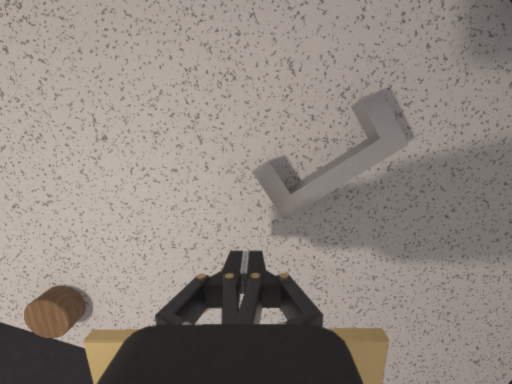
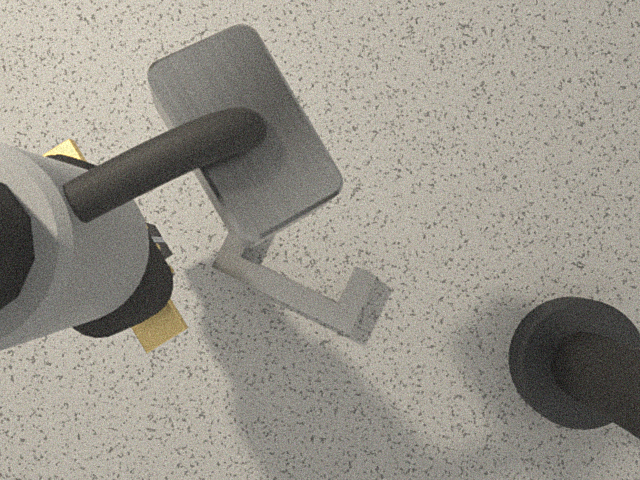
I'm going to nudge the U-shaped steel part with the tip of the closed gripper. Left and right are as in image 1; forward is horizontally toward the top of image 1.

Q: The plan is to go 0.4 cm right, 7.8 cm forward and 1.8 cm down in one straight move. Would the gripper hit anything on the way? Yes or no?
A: No
